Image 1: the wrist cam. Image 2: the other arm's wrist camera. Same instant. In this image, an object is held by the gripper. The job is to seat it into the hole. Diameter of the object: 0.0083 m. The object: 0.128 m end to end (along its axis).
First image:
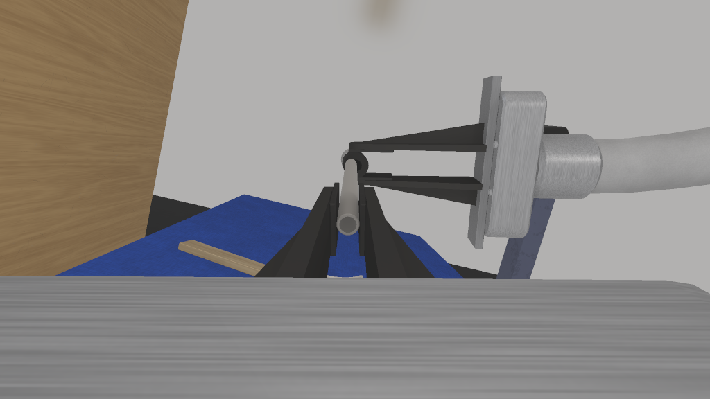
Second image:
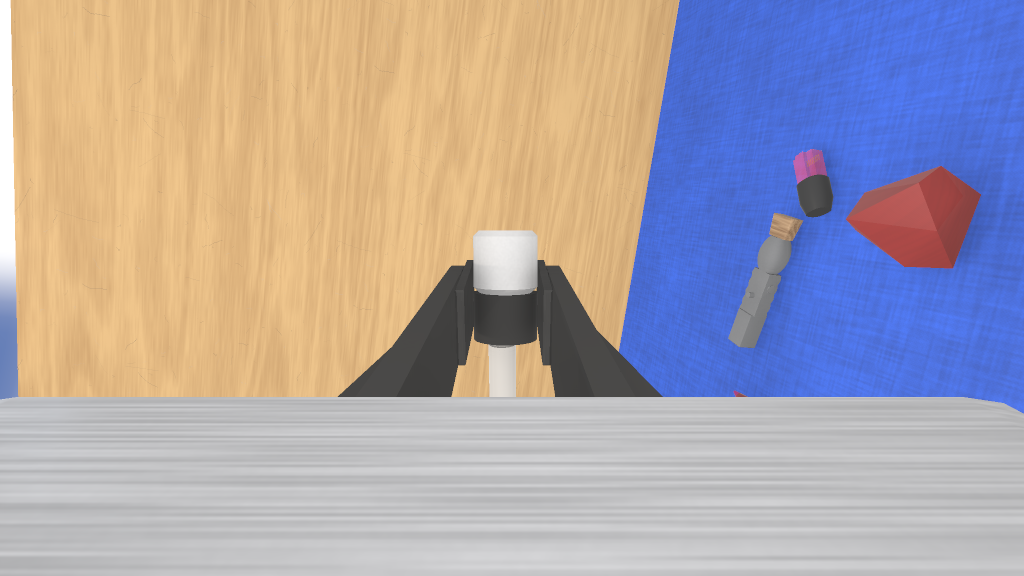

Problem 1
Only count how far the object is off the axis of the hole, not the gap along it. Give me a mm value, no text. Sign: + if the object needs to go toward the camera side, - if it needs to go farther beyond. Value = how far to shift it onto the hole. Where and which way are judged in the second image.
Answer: 4

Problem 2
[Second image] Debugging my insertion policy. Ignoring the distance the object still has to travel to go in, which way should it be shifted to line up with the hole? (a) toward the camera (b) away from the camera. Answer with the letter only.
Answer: a

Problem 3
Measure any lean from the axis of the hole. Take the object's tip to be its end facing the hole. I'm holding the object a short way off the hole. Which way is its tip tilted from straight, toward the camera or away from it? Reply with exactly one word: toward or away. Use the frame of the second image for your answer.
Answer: toward

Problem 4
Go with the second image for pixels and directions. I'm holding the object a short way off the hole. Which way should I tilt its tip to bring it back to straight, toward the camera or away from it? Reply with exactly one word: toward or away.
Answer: away
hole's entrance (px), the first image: (355, 165)
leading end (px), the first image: (351, 164)
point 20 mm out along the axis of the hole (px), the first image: (358, 170)
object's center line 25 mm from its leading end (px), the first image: (350, 171)
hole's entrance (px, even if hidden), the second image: (505, 338)
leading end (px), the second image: (502, 343)
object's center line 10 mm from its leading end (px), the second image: (502, 374)
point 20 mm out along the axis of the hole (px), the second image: (505, 403)
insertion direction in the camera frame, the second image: [0.00, -0.99, -0.12]
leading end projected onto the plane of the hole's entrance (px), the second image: (502, 335)
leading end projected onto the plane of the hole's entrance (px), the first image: (350, 164)
